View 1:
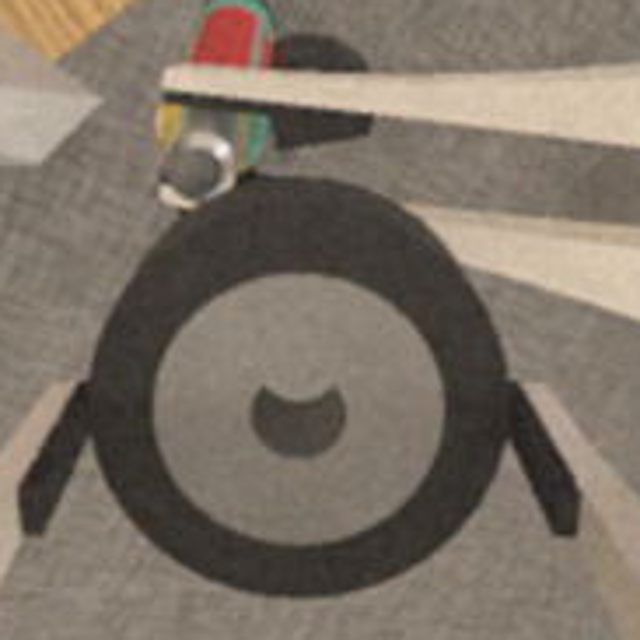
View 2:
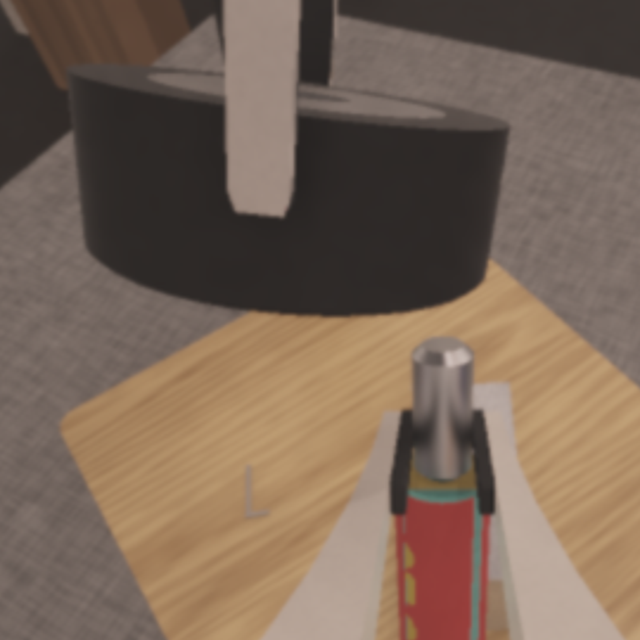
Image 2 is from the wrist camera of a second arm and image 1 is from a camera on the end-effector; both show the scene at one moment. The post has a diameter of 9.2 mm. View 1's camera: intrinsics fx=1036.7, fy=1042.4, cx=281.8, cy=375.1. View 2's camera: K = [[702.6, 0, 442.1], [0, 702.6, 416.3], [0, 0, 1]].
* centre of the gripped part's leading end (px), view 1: (298, 361)
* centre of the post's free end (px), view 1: (199, 171)
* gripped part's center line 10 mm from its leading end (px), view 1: (298, 392)
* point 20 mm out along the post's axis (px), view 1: (185, 226)
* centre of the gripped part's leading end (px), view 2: (297, 252)
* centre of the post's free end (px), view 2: (442, 344)
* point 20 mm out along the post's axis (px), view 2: (442, 201)
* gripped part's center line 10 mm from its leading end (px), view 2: (300, 161)
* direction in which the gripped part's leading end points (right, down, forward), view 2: [-0.13, 0.88, 0.45]
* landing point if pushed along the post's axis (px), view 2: (310, 386)
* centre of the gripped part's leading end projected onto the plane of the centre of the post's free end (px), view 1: (297, 302)
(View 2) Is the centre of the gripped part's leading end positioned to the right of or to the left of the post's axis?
left
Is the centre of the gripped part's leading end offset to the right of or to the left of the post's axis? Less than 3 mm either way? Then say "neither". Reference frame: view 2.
left
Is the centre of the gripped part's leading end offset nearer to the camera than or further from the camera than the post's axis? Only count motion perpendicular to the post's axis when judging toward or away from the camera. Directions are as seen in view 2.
nearer
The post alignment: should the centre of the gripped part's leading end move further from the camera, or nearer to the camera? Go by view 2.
further
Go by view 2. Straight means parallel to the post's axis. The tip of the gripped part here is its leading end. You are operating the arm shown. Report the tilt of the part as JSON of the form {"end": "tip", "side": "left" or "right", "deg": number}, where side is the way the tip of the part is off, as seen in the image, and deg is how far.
{"end": "tip", "side": "left", "deg": 7.5}
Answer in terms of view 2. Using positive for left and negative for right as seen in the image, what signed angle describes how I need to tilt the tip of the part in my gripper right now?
-7.5°
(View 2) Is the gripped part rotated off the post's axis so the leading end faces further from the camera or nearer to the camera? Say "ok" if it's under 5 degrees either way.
ok
